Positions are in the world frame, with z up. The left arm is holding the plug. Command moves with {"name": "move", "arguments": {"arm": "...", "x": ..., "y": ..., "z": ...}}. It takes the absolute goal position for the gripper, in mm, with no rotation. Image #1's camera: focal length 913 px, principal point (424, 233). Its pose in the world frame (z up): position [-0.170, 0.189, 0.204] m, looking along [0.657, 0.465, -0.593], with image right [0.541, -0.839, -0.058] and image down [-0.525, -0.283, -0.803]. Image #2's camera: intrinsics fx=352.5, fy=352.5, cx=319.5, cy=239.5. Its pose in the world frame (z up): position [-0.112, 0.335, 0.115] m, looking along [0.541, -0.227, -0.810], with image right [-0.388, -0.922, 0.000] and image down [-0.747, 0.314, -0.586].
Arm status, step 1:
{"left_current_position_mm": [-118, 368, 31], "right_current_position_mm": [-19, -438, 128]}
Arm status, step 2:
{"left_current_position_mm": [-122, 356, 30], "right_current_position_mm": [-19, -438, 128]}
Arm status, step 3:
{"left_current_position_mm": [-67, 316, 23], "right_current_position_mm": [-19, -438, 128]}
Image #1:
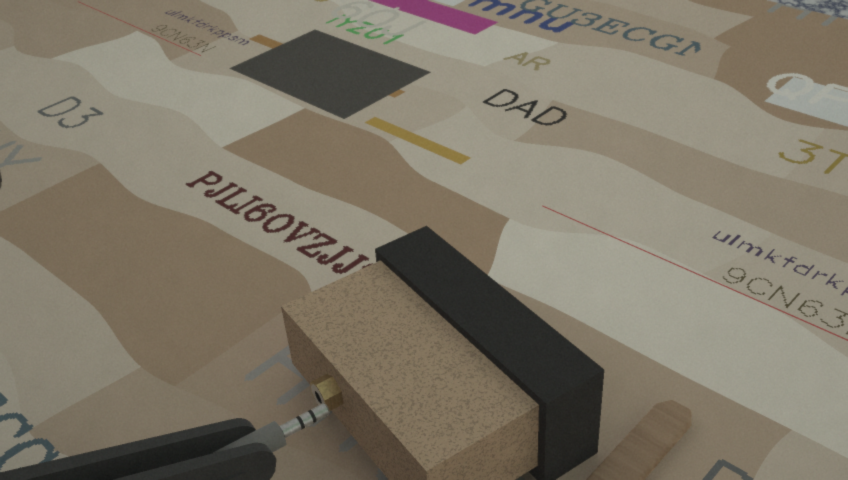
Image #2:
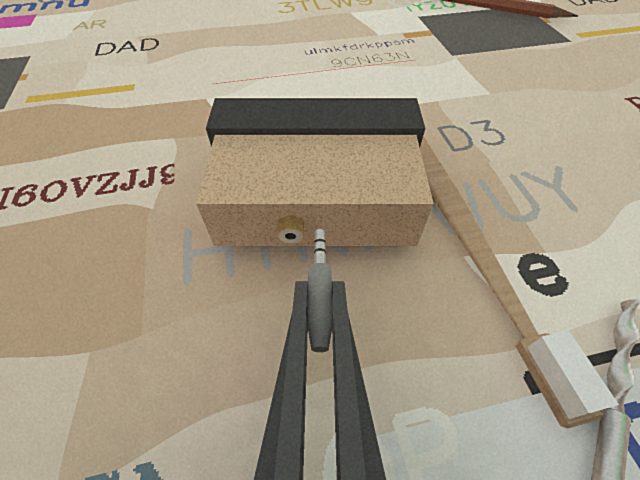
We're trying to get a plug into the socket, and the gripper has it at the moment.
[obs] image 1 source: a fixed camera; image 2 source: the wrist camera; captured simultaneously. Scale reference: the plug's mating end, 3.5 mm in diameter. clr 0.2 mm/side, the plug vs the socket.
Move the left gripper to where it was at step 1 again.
{"name": "move", "arguments": {"arm": "left", "x": -118, "y": 368, "z": 31}}
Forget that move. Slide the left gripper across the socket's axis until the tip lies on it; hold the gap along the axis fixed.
{"name": "move", "arguments": {"arm": "left", "x": -63, "y": 325, "z": 18}}
